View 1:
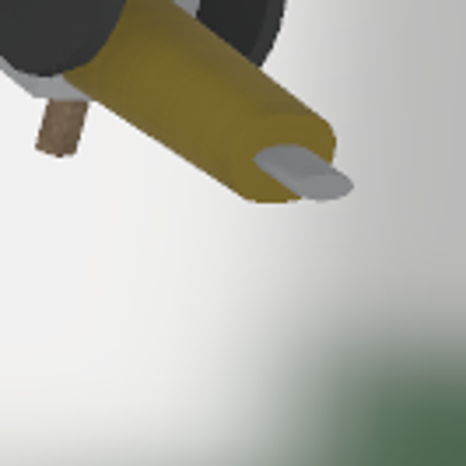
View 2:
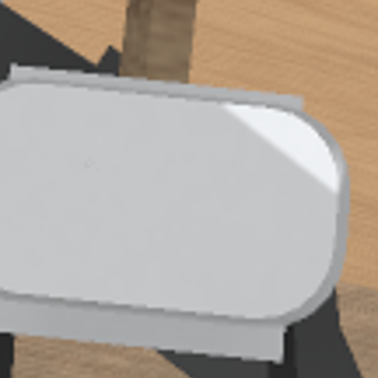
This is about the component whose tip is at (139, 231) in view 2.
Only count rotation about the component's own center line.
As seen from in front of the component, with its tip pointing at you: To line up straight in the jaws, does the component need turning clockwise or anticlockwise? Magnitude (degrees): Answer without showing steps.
clockwise, 5°
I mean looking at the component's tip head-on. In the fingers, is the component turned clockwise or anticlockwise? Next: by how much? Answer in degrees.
anticlockwise, 5°
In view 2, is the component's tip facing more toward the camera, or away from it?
away
